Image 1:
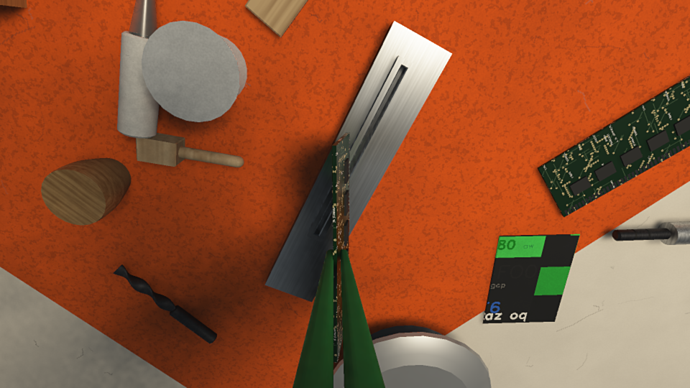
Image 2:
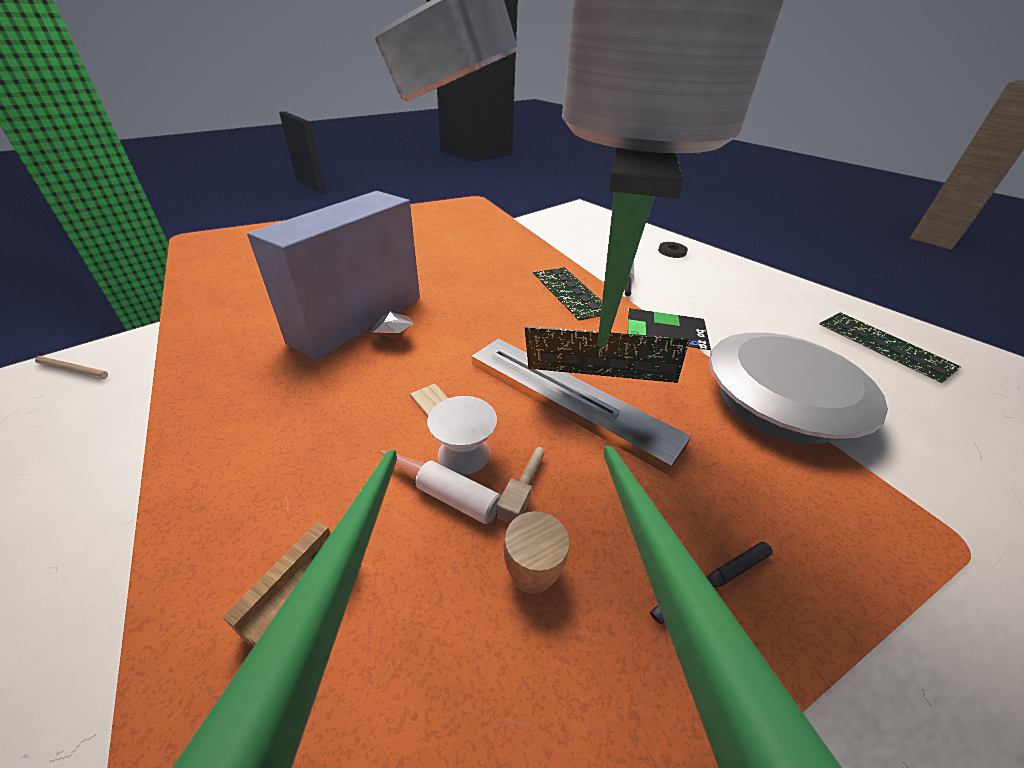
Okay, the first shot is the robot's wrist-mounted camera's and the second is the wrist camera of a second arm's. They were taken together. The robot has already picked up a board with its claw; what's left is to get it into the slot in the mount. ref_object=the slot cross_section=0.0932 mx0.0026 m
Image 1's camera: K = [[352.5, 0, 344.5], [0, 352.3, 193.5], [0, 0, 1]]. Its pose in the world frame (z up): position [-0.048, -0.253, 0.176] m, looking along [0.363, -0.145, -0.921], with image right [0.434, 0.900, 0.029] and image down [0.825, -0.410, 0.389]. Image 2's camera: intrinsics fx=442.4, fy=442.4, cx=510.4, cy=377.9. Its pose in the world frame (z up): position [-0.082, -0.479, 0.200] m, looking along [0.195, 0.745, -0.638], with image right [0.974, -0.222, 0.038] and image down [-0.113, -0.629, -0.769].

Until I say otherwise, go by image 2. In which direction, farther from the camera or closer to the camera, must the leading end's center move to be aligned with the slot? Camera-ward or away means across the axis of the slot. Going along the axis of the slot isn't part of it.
Farther
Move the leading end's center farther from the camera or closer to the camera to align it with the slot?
Farther
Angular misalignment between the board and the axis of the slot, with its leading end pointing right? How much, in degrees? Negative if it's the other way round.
6
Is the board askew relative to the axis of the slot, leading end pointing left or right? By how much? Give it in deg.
Right, 6°
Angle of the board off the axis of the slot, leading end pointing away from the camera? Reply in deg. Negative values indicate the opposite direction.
10
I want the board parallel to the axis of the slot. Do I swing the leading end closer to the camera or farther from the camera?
Closer
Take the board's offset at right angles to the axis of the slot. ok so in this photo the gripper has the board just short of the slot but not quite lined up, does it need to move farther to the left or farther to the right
farther to the left
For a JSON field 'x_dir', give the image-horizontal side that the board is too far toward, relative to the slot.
right
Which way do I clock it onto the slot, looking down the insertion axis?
Clockwise
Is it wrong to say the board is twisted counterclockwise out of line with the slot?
No
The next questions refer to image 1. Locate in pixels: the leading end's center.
(347, 228)
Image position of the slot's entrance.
(356, 158)
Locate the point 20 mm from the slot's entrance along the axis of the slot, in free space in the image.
(359, 172)
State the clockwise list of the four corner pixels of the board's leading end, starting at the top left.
(346, 137), (349, 137), (348, 307), (345, 307)
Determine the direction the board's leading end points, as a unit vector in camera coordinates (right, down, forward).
[0.14, -0.29, 0.95]
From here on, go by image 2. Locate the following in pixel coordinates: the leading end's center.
(600, 375)
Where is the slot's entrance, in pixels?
(551, 379)
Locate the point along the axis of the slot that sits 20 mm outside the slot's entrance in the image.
(554, 355)
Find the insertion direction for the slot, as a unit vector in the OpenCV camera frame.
[-0.04, 0.77, 0.64]
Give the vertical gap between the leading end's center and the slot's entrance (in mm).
14.5 mm
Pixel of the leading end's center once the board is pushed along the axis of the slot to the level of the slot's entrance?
(596, 392)
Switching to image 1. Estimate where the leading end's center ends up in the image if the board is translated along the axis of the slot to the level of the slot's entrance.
(346, 215)
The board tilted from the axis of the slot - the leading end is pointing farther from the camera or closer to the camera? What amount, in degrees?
Farther, 7°
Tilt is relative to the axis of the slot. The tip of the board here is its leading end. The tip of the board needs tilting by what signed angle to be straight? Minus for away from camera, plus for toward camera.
+7°
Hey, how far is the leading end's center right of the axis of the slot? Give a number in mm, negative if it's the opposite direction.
-8.3
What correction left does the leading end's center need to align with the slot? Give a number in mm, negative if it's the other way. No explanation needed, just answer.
-8.3
